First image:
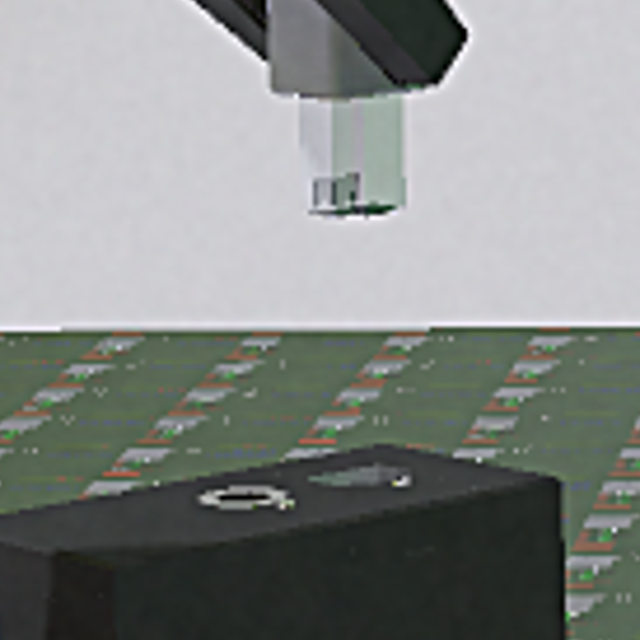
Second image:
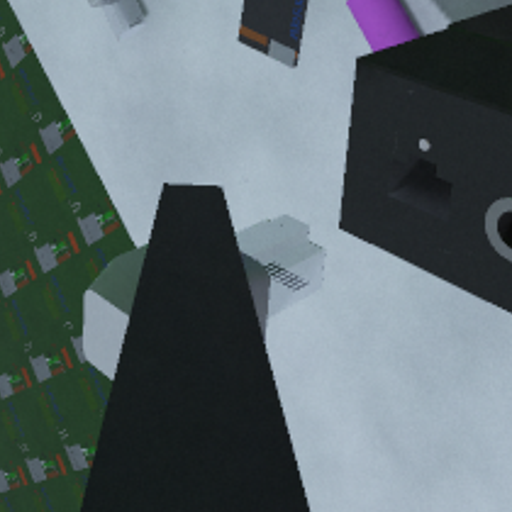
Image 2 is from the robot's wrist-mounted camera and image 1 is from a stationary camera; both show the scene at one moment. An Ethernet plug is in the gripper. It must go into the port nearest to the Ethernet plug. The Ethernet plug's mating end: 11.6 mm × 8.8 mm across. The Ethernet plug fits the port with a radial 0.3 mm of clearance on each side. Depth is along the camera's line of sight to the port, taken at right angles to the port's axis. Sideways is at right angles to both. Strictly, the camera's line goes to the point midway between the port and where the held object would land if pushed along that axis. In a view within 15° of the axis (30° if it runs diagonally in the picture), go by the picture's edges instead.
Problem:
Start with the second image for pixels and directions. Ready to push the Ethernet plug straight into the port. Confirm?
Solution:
Yes. It's lined up and straight, so guide it straight in.
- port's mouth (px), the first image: x=360, y=475
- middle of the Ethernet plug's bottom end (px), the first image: x=353, y=210
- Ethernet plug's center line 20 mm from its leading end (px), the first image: x=349, y=51
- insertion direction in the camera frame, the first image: [0.03, 1.00, 0.07]
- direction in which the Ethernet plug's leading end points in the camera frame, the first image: [0.03, 1.00, 0.08]
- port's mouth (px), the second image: x=419, y=189
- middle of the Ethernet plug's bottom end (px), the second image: x=294, y=252
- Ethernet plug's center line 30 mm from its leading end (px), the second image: x=147, y=327
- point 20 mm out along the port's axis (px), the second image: x=350, y=225
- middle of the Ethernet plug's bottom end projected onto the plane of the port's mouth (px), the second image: x=418, y=188
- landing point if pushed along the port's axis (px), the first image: x=361, y=475
